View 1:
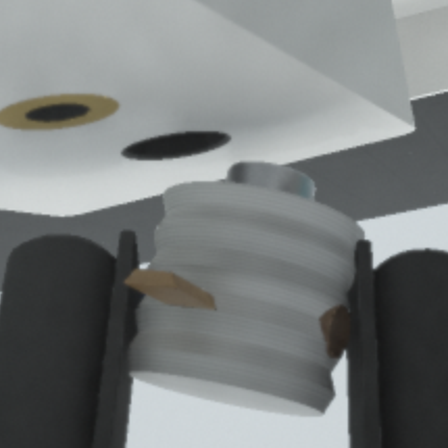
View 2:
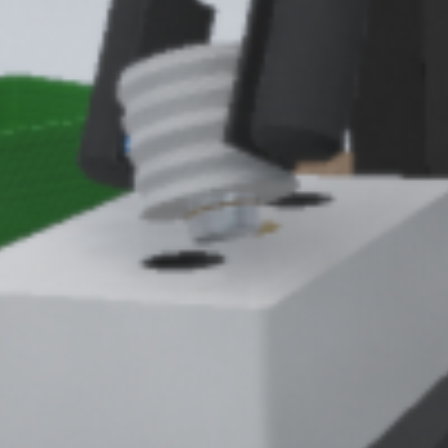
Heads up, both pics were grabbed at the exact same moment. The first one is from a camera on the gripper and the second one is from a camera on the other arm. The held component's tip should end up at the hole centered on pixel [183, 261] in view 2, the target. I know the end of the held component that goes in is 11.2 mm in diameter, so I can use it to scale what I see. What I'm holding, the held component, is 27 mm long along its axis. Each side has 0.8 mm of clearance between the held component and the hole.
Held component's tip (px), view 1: [272, 177]
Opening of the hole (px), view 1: [176, 146]
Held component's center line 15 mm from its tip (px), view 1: [247, 293]
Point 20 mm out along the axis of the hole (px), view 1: [200, 305]
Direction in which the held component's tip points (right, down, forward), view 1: [0.20, -0.94, 0.26]
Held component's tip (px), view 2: [226, 235]
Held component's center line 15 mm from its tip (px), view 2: [208, 141]
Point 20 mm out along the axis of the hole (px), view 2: [177, 136]
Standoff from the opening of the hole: 5.6 mm
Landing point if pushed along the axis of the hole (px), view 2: [228, 271]
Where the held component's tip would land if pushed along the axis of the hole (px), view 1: [265, 133]
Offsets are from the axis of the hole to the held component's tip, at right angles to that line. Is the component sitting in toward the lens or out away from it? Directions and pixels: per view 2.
in
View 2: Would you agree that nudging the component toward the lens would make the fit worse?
Yes
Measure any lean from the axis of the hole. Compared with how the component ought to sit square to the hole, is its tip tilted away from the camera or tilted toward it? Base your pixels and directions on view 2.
Toward it
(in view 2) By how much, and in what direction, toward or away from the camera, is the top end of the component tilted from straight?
20.5° away from the camera
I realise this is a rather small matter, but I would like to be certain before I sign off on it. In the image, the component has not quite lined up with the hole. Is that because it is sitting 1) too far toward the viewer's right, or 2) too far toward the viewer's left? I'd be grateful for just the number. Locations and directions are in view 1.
1
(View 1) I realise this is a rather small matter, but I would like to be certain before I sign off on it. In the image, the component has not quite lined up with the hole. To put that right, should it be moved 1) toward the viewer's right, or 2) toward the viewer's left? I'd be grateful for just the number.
2
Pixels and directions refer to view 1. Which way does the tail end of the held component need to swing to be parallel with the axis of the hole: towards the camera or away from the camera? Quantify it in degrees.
7.7° away
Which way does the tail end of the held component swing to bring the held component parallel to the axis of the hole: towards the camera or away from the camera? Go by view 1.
Away
